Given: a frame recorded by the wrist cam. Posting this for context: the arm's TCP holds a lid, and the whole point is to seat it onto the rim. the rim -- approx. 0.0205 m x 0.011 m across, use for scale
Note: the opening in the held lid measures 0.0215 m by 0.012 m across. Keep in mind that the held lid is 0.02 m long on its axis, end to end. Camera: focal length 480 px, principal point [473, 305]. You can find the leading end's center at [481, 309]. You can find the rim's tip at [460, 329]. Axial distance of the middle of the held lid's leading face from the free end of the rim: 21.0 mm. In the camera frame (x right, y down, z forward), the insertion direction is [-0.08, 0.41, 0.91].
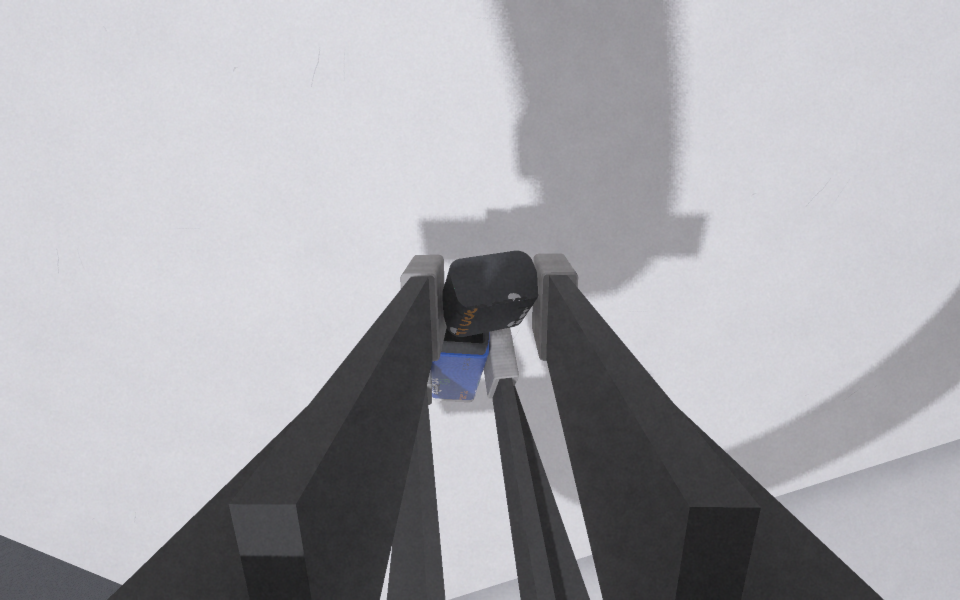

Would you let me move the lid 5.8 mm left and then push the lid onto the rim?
No. Swing the lid's tail end 6 degrees left and 4 degrees closer to the camera, pivoting on its leading end. Roll it 18 degrees clockwise, as seen from its tail end. Then make that move, and slide it straight on.
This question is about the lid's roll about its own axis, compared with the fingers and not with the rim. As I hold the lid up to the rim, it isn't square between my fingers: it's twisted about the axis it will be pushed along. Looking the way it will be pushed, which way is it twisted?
Counterclockwise
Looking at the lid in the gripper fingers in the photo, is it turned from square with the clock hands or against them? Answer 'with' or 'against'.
against
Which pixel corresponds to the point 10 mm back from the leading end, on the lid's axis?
[488, 294]
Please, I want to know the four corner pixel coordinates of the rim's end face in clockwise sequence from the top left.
[433, 313], [489, 317], [488, 345], [431, 342]
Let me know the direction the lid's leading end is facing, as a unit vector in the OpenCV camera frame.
[-0.20, 0.46, 0.87]
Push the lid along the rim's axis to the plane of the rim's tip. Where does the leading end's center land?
[476, 332]
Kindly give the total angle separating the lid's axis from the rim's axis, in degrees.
8
